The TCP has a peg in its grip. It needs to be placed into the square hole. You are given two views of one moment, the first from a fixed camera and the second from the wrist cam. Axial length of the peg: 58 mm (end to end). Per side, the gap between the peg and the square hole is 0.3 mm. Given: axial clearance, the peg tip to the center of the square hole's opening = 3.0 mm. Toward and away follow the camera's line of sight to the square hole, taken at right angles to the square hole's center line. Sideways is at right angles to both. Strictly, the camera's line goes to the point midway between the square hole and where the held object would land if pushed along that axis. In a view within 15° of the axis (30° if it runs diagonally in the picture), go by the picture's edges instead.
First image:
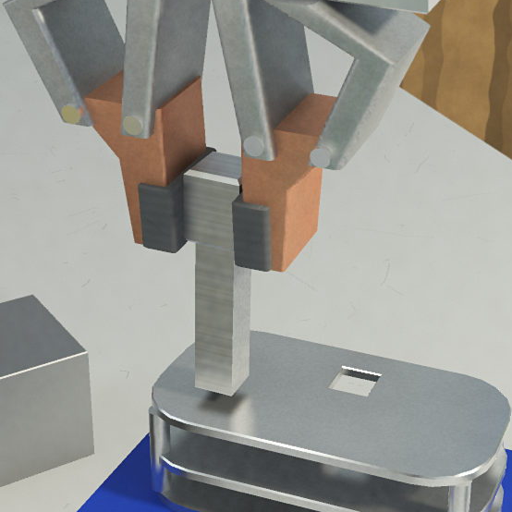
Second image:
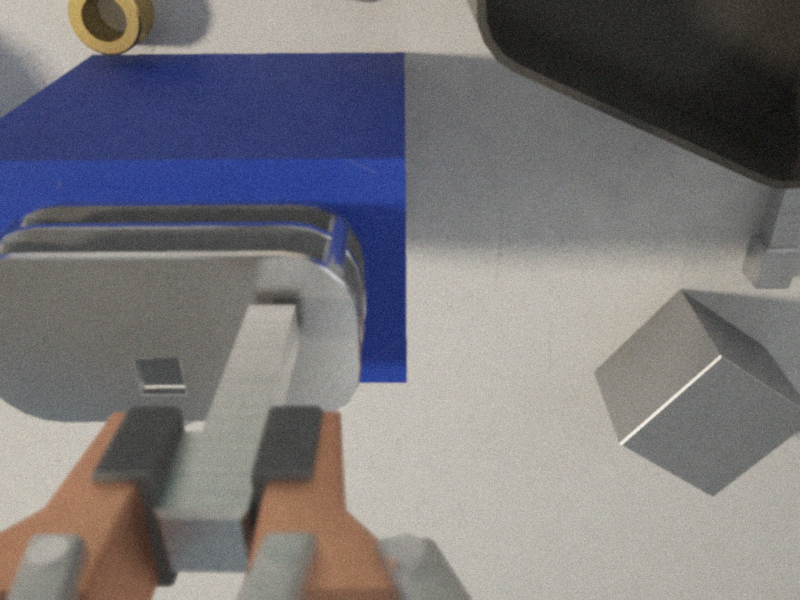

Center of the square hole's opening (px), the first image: (354, 381)
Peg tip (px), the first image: (222, 381)
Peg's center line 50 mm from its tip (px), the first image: (224, 197)
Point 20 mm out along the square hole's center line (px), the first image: (356, 312)
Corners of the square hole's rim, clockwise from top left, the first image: (342, 366), (380, 374), (366, 395), (328, 387)
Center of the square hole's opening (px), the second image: (160, 377)
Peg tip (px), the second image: (274, 324)
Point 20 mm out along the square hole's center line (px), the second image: (132, 437)
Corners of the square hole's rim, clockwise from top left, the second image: (133, 359), (178, 359), (186, 394), (142, 394)
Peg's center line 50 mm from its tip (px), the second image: (219, 503)
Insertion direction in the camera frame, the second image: [0.00, -0.53, 0.85]
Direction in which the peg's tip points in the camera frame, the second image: [0.02, -0.53, 0.85]
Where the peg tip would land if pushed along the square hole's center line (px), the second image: (276, 316)
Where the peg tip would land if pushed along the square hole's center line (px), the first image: (222, 391)

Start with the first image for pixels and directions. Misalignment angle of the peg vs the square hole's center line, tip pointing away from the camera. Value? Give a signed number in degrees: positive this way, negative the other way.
1

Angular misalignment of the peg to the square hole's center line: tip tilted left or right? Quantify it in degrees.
Left, 1°

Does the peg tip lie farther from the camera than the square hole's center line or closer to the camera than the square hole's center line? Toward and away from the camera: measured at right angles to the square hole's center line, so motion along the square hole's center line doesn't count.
Closer

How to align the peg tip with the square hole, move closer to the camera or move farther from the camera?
Farther

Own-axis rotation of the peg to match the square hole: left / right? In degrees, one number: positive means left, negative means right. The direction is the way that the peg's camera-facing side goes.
0

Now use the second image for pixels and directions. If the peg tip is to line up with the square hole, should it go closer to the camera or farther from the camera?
Farther

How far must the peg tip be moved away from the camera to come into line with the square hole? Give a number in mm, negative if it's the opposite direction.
26.8
